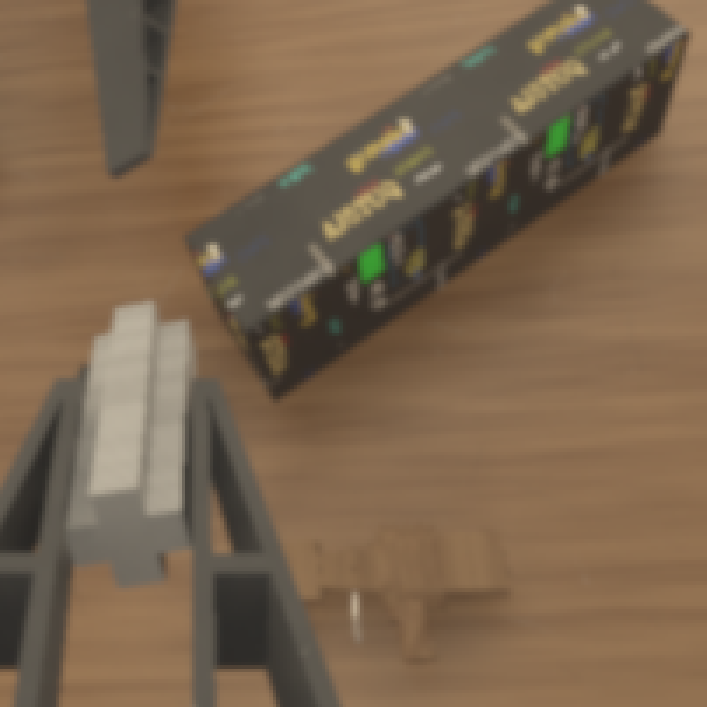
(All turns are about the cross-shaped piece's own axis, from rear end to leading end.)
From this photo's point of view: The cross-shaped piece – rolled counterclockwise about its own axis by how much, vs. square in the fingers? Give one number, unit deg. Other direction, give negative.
13
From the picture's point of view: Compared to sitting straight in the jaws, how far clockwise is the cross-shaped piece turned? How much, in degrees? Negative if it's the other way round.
-13
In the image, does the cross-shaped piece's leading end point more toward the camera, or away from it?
Away
